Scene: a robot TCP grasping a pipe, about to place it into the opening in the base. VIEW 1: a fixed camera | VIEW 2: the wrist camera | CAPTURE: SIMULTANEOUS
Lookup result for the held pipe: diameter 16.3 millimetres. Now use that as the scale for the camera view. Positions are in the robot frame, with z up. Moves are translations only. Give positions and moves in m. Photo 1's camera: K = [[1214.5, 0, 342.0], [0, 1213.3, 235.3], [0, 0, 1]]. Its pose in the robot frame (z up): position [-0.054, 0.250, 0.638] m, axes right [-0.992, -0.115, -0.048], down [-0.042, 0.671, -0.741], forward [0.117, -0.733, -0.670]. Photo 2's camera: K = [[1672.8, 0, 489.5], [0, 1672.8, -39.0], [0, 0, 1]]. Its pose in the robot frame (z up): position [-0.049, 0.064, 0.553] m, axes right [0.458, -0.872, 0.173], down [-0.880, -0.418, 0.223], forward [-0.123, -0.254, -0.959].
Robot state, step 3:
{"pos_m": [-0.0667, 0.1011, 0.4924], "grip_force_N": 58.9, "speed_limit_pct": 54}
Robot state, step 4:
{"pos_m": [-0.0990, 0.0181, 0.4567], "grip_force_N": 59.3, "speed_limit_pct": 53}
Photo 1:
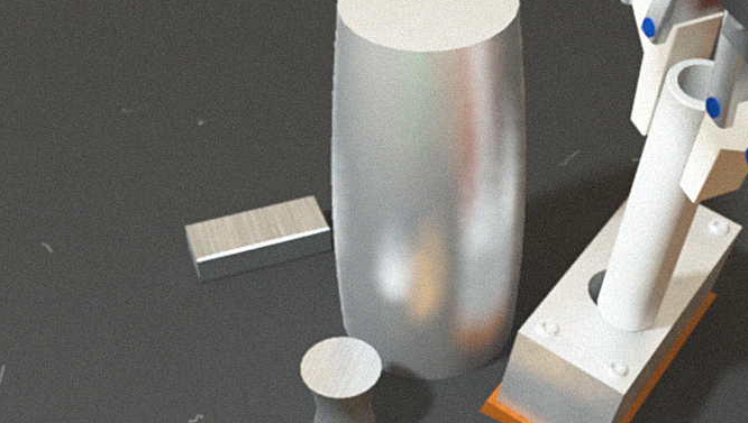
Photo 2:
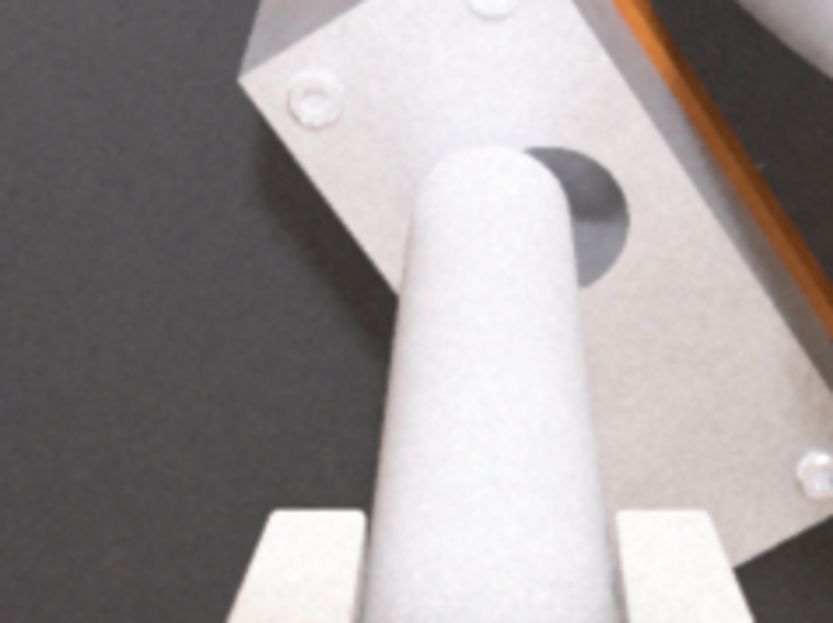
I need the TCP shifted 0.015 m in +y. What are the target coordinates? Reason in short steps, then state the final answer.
Now at [-0.0990, 0.0181, 0.4567]
Move by [0.0000, 0.0150, 0.0000]
x: -0.0990 + 0.0000 = -0.0990
y: 0.0181 + 0.0150 = 0.0331
z: 0.4567 + 0.0000 = 0.4567
Final answer: [-0.0990, 0.0331, 0.4567]

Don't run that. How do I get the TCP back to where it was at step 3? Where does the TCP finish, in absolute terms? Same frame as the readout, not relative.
[-0.0667, 0.1011, 0.4924]

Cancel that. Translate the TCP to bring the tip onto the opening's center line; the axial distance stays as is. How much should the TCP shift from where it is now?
[0.0021, -0.0053, 0.0008]
